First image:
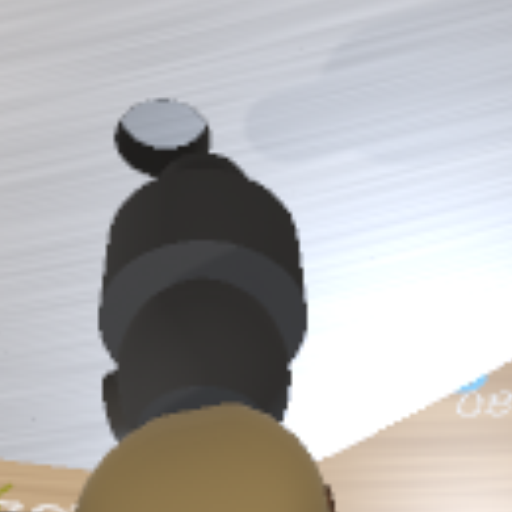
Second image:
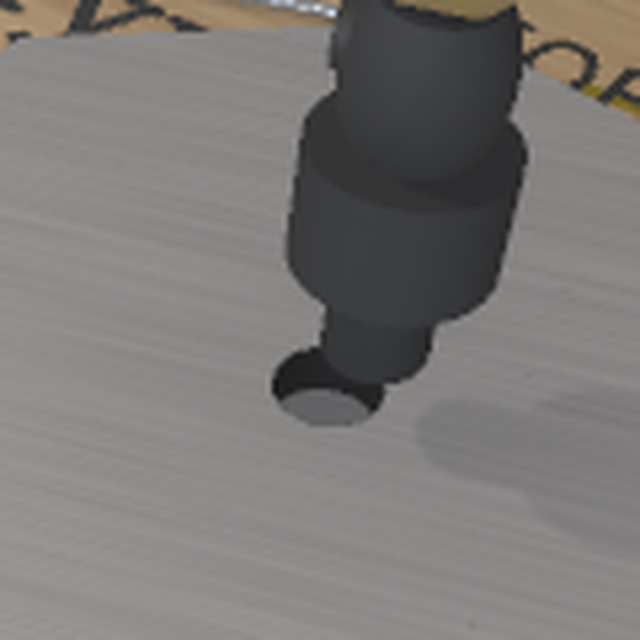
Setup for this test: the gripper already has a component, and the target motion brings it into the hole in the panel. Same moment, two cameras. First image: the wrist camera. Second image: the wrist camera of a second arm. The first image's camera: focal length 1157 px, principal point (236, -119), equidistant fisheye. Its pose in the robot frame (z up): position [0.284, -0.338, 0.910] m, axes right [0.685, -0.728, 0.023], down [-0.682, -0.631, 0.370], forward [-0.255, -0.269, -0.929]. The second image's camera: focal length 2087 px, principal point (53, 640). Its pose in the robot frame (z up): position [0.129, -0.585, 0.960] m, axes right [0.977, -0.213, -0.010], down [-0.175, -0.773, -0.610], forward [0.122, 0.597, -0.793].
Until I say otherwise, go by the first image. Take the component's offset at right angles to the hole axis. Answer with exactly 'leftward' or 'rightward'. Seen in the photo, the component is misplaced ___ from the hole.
rightward
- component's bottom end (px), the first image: (203, 190)
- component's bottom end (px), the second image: (374, 350)
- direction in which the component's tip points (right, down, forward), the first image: [-0.02, -0.30, 0.95]
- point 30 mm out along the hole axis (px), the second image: (351, 211)

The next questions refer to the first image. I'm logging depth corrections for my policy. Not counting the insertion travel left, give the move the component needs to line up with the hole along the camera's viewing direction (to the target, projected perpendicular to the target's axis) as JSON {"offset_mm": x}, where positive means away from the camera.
{"offset_mm": -1.2}

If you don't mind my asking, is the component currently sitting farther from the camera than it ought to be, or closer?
farther

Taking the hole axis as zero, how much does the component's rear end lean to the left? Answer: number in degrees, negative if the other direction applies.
0

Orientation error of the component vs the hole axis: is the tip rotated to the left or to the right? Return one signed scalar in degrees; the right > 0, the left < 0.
0
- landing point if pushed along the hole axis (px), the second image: (364, 412)

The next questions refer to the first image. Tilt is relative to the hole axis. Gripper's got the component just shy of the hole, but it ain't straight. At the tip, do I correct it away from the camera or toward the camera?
Toward

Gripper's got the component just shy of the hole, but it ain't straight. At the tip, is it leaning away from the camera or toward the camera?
Away
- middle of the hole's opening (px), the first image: (163, 139)
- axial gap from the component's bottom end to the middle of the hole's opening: 11.3 mm
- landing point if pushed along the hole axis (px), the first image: (203, 146)
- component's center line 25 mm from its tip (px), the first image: (203, 293)
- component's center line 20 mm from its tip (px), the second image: (398, 222)
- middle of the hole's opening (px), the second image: (328, 386)
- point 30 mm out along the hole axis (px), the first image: (156, 264)

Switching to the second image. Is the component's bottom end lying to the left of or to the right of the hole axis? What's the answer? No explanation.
right

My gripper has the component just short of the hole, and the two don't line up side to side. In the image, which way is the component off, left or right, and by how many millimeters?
Right, 5.1 mm
